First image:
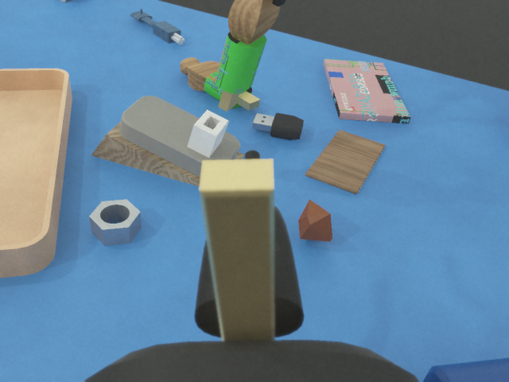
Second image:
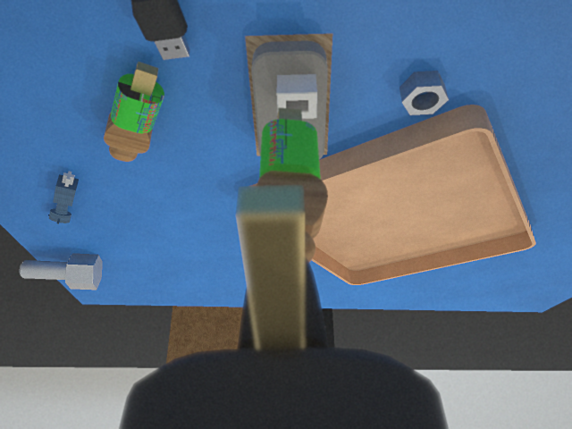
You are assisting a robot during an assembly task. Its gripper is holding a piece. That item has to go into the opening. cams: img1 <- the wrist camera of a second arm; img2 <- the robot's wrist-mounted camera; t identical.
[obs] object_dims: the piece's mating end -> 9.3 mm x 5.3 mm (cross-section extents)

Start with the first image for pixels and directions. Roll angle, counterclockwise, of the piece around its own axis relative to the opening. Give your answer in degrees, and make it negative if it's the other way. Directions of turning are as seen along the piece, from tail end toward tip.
-8

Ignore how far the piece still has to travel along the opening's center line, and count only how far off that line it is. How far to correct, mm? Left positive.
4 mm

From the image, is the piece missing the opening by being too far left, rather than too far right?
No

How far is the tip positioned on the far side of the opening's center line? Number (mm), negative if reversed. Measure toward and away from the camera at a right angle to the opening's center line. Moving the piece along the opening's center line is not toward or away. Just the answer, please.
2

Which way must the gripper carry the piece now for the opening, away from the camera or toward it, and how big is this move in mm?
Toward the camera, 2 mm.

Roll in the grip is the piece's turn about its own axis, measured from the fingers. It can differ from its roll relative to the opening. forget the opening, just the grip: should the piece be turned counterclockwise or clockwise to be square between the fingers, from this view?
counterclockwise

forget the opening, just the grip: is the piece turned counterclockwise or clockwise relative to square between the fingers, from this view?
clockwise

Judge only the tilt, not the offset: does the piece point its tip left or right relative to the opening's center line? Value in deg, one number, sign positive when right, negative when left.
3

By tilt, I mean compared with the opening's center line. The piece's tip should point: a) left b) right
a
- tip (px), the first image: (227, 105)
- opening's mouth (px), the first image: (212, 122)
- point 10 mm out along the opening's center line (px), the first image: (217, 106)
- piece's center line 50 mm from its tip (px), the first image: (255, 11)
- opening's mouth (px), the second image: (297, 106)
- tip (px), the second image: (289, 113)
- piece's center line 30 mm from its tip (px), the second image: (289, 164)
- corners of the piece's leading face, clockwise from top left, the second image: (279, 107), (301, 109), (299, 119), (277, 117)
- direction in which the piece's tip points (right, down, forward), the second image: [0.00, -0.76, 0.65]
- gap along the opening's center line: 11 mm
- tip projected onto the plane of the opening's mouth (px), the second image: (289, 98)
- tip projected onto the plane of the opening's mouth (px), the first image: (221, 122)
